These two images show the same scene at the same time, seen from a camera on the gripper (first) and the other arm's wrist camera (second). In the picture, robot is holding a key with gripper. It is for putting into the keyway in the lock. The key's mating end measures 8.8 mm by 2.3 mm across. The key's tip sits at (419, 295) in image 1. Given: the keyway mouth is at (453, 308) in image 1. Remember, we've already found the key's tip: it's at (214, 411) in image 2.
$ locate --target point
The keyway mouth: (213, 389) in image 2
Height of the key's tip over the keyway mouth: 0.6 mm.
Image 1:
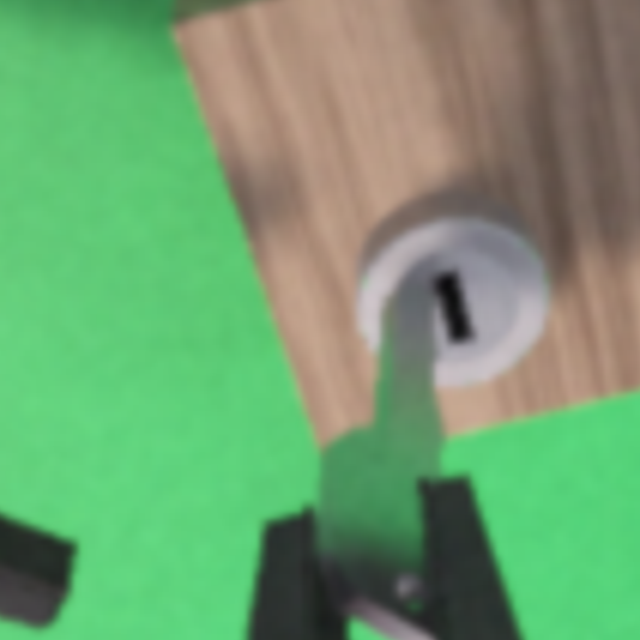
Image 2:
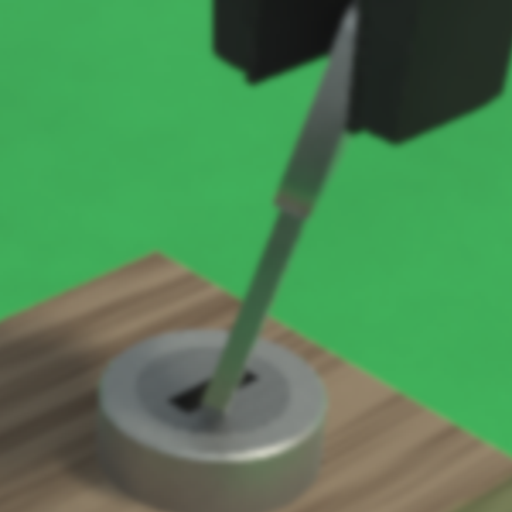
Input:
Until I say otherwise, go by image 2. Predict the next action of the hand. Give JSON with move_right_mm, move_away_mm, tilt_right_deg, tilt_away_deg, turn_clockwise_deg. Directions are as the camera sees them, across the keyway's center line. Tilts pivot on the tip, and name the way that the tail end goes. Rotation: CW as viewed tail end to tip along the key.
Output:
{"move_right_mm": -0.3, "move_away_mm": 4.5, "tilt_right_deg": -16, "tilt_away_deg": -3, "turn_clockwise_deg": 31}
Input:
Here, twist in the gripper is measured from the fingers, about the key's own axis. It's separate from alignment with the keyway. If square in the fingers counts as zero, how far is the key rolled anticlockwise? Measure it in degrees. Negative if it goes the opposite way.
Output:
32
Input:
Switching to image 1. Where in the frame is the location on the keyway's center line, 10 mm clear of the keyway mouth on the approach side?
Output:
(461, 355)
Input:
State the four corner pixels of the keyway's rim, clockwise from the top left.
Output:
(430, 275), (457, 268), (476, 339), (449, 346)
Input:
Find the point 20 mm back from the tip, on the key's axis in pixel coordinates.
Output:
(410, 431)
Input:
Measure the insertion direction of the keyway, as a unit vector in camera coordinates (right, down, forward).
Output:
[-0.02, -0.62, 0.78]
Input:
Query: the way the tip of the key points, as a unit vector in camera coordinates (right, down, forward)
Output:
[0.08, -0.80, 0.59]
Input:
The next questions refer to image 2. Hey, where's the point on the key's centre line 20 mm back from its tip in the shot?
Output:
(288, 230)
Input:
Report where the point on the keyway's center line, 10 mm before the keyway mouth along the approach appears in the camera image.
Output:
(219, 299)
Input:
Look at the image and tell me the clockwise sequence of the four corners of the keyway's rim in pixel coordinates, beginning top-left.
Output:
(165, 400), (237, 364), (260, 378), (187, 415)
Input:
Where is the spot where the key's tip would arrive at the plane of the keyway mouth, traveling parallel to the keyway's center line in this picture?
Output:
(214, 416)
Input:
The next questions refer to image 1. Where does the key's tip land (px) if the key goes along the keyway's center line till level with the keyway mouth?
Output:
(419, 292)
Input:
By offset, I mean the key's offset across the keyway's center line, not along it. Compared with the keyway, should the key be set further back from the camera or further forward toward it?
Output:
Further back
